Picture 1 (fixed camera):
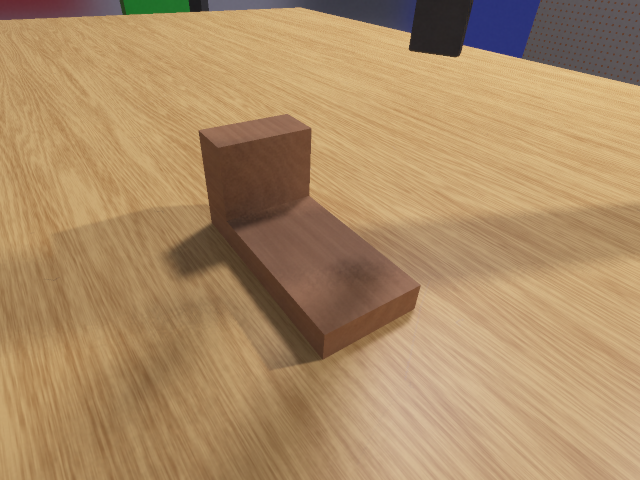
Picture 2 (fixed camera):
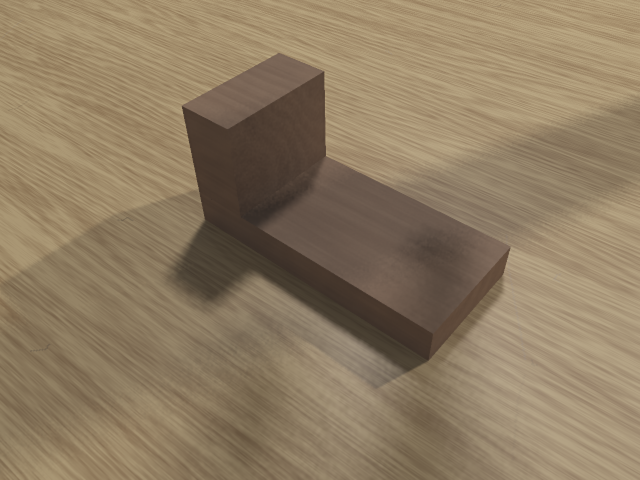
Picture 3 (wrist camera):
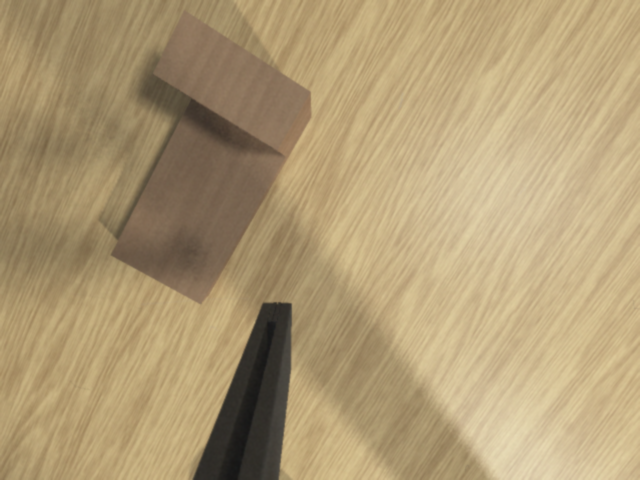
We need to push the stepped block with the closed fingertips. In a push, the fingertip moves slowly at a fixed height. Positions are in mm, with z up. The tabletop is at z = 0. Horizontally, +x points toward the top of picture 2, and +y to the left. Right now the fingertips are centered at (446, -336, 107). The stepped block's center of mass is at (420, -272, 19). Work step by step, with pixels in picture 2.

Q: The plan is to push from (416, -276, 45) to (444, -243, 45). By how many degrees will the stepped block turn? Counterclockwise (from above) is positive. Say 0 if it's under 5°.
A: Center of mass: (314, 195)
Path: (322, 152) to (246, 115)
The line of the push goes through the center of mass.
That leaves almost no lever to turn it.
Answer: 0
